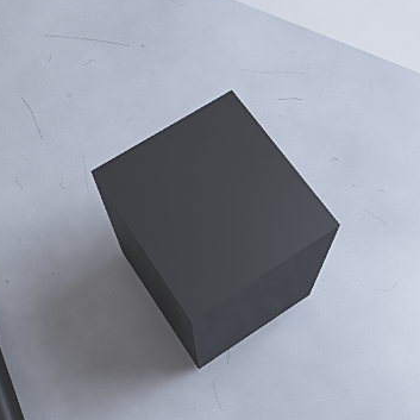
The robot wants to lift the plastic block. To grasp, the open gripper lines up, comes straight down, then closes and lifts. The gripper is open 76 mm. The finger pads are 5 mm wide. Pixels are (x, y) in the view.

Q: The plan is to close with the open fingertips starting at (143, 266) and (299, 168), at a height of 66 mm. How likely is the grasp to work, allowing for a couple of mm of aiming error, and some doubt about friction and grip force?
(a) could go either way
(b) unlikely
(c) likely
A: a
